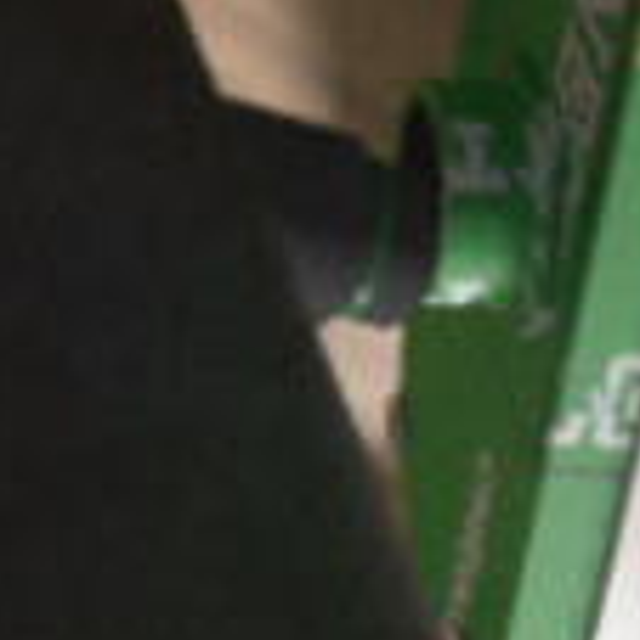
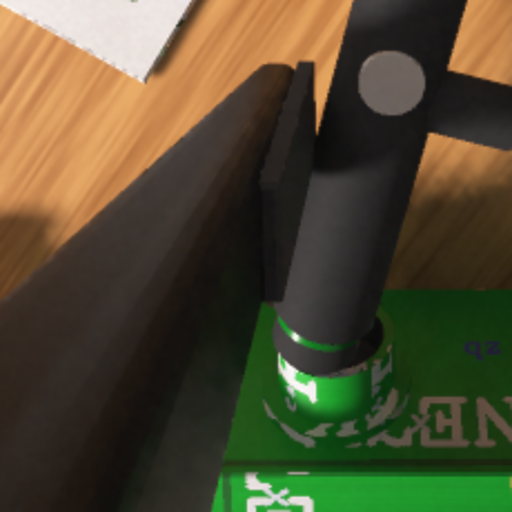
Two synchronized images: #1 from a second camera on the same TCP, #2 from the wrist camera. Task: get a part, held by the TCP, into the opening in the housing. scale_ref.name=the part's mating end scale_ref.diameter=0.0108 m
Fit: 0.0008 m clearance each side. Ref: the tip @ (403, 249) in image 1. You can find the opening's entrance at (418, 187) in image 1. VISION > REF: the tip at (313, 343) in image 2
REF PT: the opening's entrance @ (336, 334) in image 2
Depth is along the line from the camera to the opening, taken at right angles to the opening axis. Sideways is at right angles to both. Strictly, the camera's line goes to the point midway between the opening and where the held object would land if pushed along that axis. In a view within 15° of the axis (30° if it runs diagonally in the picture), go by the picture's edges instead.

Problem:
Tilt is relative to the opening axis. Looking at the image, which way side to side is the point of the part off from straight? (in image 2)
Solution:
Left

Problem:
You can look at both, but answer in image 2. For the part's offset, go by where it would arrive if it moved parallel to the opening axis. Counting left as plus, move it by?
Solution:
-2.8 mm

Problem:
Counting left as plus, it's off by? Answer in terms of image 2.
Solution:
2.8 mm

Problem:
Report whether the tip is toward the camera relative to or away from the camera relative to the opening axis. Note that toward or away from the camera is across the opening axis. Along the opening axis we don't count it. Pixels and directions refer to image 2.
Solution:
toward

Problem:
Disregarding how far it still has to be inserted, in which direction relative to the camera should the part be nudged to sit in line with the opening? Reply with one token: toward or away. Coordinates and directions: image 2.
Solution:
away

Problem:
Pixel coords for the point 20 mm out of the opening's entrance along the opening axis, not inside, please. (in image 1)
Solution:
(144, 176)

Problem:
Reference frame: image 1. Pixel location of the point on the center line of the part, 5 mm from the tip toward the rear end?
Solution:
(338, 230)

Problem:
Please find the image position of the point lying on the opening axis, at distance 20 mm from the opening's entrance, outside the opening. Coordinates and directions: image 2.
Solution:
(333, 192)

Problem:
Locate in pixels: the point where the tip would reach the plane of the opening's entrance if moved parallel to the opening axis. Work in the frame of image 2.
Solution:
(314, 353)

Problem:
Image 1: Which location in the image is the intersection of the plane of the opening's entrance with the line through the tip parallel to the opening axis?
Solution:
(423, 249)

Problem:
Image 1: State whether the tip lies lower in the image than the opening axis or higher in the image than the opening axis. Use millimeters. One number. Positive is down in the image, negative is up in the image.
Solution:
4.1

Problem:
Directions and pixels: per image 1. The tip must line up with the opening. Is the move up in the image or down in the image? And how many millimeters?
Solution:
up, 4.1 mm
